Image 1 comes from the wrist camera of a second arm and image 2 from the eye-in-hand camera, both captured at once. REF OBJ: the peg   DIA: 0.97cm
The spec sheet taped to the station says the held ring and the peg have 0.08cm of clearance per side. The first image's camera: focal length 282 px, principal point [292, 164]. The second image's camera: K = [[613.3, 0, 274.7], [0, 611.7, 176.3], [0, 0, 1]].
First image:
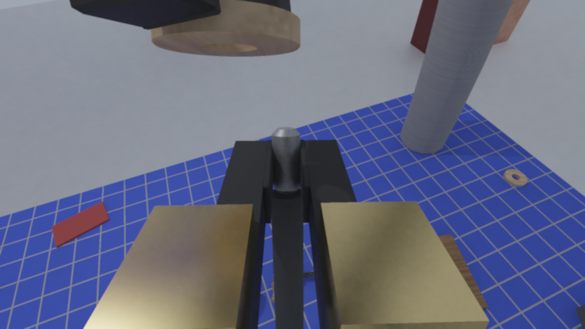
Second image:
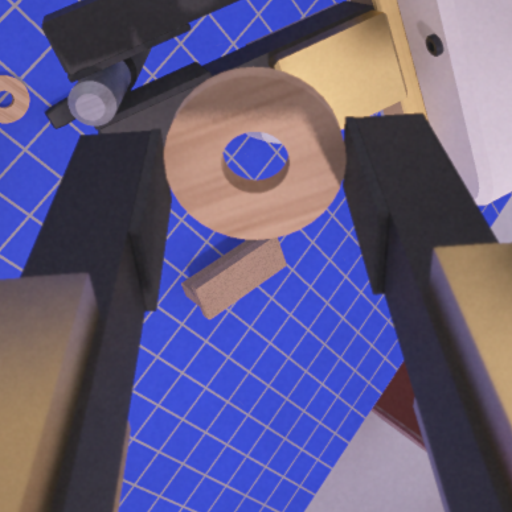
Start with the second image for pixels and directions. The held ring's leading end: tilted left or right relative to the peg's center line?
Right
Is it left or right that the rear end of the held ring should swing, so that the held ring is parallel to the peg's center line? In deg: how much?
2 deg right
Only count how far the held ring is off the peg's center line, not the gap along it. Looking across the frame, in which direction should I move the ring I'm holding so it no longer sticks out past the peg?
To the left.
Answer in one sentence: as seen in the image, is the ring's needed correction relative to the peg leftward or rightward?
Its needed correction is leftward.
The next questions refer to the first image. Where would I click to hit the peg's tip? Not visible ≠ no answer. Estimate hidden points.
[285, 128]
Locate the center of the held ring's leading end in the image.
[229, 47]
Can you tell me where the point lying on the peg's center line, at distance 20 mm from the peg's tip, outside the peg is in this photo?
[284, 65]
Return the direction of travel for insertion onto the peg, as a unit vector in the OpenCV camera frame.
[0.01, 0.96, 0.28]
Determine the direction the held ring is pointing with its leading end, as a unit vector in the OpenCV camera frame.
[0.00, 0.97, 0.24]
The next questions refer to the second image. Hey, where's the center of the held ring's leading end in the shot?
[255, 150]
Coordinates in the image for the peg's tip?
[90, 107]
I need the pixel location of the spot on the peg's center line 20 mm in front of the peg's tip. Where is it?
[65, 147]
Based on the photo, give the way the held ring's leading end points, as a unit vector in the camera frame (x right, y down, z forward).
[-0.02, -0.45, 0.89]
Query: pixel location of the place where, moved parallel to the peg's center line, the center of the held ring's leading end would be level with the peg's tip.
[252, 106]
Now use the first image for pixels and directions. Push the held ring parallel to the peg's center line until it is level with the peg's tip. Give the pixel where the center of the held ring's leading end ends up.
[237, 150]
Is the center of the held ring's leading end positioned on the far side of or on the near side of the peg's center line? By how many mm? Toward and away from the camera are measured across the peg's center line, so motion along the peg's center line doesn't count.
29 mm to the near side
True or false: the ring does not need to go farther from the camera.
False
